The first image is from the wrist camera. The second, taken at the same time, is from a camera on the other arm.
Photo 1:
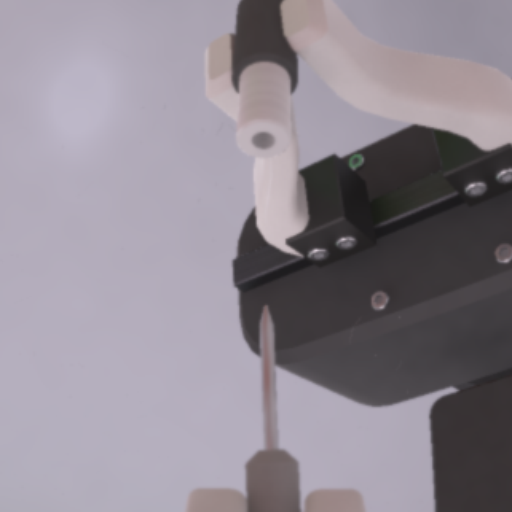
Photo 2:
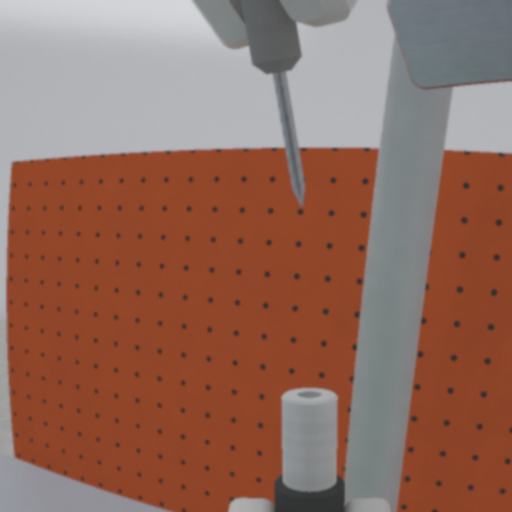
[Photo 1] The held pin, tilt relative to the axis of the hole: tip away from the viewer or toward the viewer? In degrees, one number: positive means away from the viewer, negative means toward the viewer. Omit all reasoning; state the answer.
-20

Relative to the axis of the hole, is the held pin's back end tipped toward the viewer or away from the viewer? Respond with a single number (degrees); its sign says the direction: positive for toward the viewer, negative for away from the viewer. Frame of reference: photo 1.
-20

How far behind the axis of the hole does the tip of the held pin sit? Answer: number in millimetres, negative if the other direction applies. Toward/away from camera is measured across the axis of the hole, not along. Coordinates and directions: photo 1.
3

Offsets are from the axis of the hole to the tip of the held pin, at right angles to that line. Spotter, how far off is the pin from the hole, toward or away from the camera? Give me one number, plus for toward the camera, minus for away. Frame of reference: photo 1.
-3 mm

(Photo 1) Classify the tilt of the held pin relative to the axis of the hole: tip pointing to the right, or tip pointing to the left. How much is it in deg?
3 deg left

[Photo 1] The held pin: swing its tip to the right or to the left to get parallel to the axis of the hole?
Right

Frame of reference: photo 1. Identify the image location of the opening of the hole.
[263, 140]

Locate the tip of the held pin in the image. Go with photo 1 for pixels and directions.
[265, 305]

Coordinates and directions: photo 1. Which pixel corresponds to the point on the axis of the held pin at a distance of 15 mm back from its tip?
[269, 411]

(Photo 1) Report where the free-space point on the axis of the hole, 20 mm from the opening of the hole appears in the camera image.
[261, 236]

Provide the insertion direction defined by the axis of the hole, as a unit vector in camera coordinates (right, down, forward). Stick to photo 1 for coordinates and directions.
[0.01, -0.77, 0.64]

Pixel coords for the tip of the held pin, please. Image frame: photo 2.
[301, 205]

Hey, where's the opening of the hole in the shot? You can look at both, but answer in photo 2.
[309, 394]

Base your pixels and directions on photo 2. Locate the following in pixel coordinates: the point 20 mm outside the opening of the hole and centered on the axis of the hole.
[309, 270]

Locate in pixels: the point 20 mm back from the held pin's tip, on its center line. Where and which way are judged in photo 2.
[279, 74]

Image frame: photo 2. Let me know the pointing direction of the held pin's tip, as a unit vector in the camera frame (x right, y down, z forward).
[0.16, 0.91, 0.38]

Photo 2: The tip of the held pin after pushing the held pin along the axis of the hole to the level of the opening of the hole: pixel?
[302, 399]

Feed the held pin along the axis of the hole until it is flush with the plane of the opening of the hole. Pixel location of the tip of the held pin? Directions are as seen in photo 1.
[268, 154]
